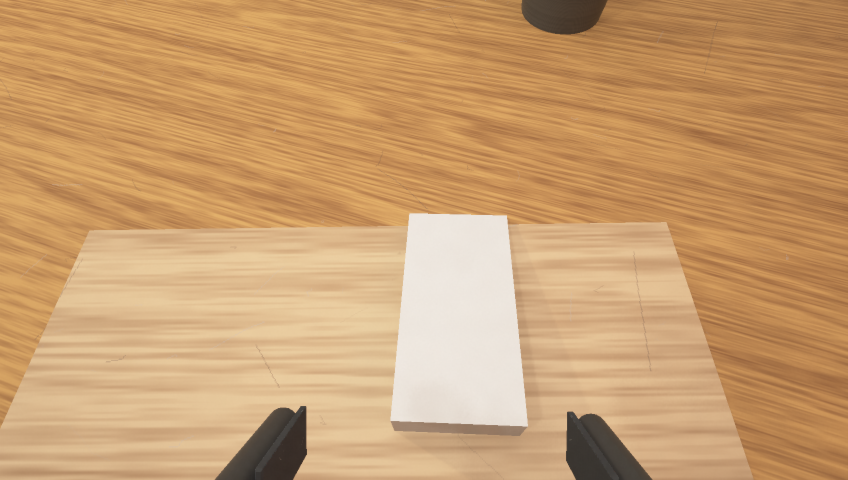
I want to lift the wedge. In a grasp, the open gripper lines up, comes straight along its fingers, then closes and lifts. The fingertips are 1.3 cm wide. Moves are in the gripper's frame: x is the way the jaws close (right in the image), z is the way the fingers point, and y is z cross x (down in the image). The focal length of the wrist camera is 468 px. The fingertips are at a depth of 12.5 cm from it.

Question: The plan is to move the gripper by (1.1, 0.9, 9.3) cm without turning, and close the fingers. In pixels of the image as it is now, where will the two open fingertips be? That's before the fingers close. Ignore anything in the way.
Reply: (385, 359) and (534, 362)

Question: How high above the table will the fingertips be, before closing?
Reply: 0.9 cm

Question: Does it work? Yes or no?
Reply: Yes

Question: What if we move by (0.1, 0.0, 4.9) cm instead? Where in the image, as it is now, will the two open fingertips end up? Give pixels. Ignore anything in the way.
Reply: (346, 370) and (532, 374)

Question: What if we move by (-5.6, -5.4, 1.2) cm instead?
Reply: (129, 226) and (363, 228)

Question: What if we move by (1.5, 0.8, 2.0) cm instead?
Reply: (372, 426) and (596, 431)

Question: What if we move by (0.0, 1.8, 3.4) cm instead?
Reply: (334, 437) and (537, 442)

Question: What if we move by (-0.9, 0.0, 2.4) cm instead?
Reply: (299, 395) and (516, 399)

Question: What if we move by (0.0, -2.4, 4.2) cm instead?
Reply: (339, 310) and (535, 313)

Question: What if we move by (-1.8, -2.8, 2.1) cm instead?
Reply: (266, 309) and (489, 312)

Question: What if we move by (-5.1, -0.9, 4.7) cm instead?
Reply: (206, 345) and (391, 348)
